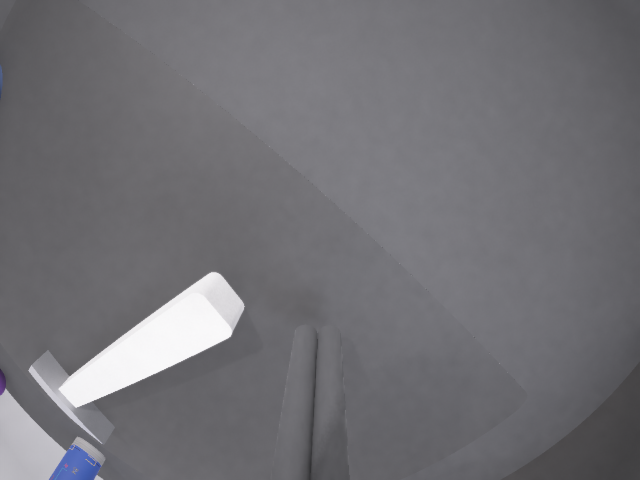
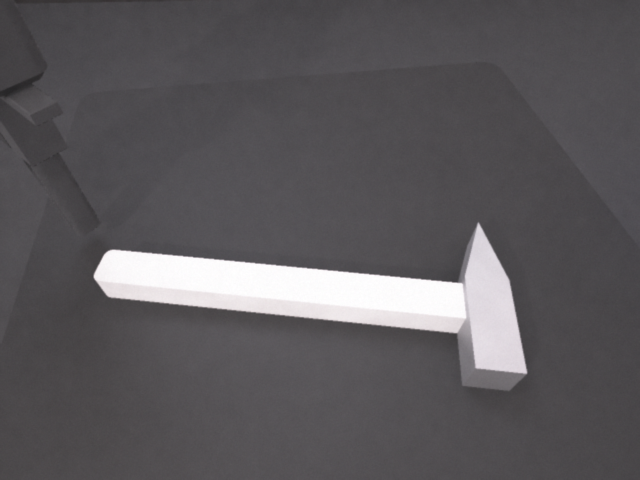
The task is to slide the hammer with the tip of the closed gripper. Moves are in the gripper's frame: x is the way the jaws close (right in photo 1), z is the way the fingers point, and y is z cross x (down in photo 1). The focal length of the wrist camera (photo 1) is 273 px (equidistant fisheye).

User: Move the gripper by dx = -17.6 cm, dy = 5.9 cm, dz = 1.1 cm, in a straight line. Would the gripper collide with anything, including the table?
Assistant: Yes

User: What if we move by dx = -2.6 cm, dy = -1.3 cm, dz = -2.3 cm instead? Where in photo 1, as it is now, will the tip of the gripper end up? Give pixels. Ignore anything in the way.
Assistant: (227, 349)

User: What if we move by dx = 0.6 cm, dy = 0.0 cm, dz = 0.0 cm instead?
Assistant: (332, 340)

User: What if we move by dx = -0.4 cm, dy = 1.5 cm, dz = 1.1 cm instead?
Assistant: (308, 350)

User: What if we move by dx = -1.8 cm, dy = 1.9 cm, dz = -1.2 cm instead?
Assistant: (270, 392)

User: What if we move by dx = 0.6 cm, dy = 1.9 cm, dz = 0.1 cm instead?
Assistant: (331, 373)

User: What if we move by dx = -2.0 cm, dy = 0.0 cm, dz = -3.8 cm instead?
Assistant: (240, 416)
